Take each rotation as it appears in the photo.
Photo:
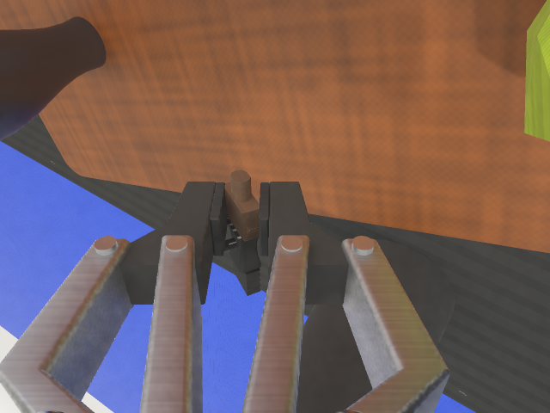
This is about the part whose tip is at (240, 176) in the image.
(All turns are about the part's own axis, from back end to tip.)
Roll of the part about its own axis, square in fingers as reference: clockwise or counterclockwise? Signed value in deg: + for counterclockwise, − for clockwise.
+26
